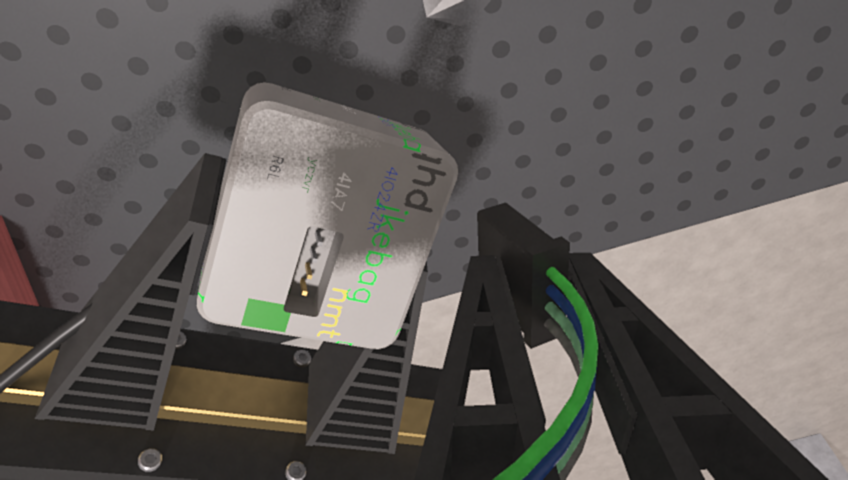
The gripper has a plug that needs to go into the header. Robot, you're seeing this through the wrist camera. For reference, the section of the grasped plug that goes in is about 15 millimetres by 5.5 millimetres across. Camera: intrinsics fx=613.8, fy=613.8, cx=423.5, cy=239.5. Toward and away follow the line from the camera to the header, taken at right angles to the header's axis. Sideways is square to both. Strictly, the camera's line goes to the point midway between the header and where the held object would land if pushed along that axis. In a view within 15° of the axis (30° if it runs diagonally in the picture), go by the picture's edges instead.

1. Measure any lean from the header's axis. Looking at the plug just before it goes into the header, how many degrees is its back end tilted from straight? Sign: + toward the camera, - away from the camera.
-9.0°
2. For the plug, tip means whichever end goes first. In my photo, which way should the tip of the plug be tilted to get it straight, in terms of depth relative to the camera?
Away from the camera
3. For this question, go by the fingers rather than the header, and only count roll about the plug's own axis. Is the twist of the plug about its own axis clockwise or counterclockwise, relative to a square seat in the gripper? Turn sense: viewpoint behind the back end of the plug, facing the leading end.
counterclockwise
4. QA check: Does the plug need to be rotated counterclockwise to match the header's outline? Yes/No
No
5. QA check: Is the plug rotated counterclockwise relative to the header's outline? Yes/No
Yes
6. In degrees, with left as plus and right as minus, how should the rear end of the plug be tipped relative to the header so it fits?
+7.5°
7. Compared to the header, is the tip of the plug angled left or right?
Left.
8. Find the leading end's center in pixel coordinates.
(492, 246)
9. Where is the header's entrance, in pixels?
(313, 273)
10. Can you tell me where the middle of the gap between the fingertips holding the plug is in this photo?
(528, 271)
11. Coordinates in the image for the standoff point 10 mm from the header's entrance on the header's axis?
(319, 304)
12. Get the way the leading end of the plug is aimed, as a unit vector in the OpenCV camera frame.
[-0.42, -0.45, 0.79]
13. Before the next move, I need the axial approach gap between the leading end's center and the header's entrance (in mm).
3.5
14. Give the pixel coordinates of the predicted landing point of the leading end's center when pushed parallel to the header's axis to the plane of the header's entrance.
(484, 237)
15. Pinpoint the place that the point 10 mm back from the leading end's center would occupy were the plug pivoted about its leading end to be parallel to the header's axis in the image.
(515, 273)
